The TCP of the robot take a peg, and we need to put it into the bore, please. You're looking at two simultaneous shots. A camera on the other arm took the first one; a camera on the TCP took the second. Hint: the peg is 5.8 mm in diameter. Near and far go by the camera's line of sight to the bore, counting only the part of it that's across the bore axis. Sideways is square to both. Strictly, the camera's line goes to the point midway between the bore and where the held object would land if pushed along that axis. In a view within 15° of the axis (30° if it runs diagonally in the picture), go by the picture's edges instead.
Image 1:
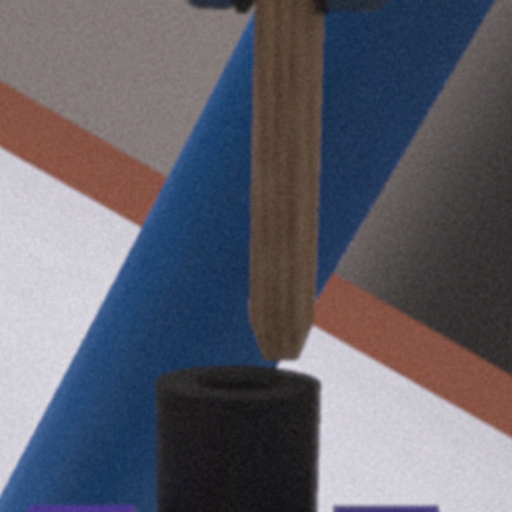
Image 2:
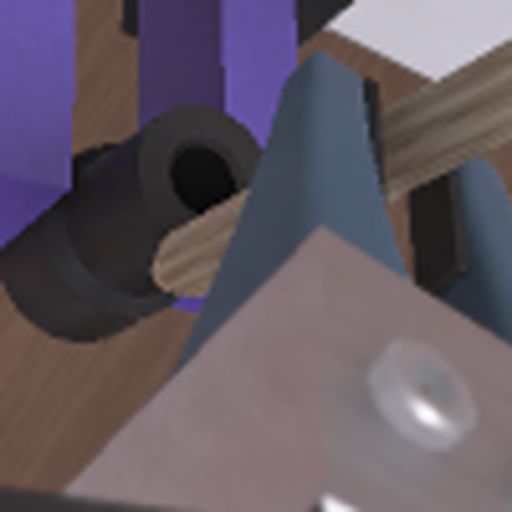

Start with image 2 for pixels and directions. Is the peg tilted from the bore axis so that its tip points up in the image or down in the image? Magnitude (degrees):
0°

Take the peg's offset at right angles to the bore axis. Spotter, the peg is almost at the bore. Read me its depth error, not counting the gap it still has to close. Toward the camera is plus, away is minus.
+9 mm

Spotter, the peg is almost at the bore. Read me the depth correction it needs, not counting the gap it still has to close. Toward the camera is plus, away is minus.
-9 mm

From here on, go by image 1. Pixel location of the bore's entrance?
(238, 381)

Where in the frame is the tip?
(281, 358)

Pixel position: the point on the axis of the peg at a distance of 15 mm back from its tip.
(285, 185)

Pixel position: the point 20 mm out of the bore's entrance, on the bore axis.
(241, 130)

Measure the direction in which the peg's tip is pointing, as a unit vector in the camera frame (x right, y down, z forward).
[-0.03, 0.96, 0.29]

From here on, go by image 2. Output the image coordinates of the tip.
(168, 273)

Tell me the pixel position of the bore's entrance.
(207, 178)

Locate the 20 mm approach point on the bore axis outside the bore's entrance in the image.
(337, 98)

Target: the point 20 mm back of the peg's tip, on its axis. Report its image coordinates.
(298, 203)

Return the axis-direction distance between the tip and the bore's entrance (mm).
0

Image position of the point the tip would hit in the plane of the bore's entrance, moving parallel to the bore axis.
(167, 274)

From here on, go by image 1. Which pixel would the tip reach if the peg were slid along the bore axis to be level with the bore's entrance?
(281, 360)
